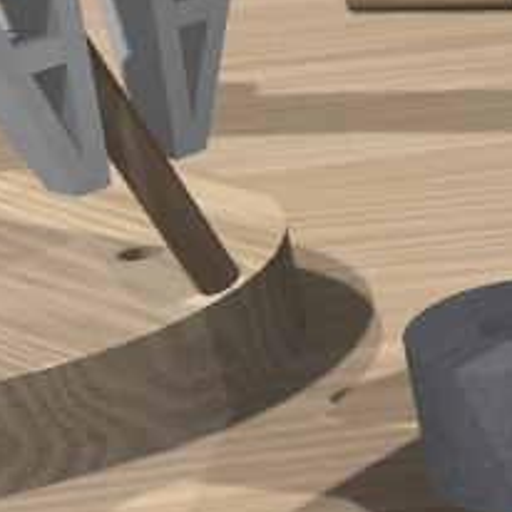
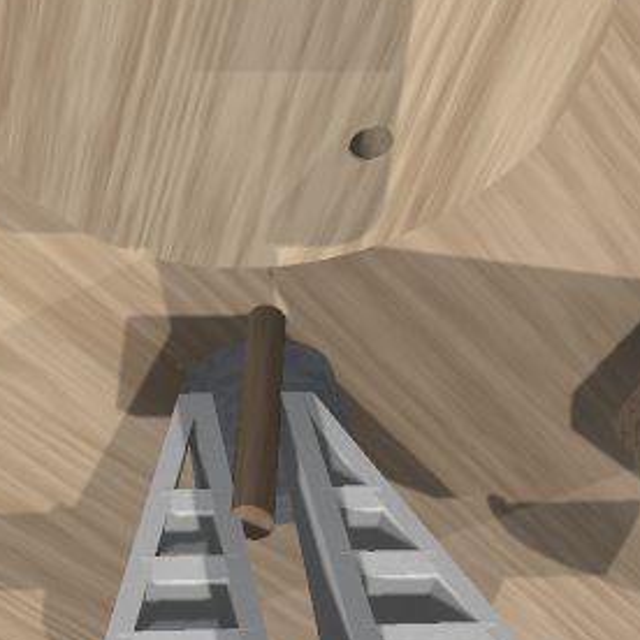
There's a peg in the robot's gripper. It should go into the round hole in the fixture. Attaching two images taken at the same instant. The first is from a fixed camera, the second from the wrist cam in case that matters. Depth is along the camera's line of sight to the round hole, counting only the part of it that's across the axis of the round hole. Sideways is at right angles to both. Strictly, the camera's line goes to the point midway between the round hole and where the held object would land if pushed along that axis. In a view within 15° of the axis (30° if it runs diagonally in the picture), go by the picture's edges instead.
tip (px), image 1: (220, 284)
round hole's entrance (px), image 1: (140, 251)
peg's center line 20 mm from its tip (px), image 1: (112, 118)
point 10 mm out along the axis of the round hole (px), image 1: (119, 168)
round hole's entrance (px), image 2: (372, 145)
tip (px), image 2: (267, 318)
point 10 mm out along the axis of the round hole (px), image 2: (396, 206)
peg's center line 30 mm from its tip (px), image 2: (252, 504)
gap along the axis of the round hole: 3.9 mm
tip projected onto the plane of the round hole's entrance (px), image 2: (261, 293)
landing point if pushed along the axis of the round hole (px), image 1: (229, 319)
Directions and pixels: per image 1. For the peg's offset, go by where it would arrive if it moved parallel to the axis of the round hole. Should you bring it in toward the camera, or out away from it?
Out away from it
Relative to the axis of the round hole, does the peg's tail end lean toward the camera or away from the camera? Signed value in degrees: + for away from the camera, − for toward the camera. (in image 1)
-1
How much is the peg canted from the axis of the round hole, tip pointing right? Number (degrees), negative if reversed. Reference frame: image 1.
18
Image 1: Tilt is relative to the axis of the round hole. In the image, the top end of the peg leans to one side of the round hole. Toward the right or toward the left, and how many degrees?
Toward the left, 18°
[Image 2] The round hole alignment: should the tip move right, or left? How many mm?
right, 17.9 mm
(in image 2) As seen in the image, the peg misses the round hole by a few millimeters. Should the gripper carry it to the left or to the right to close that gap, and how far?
To the right, 17.9 mm
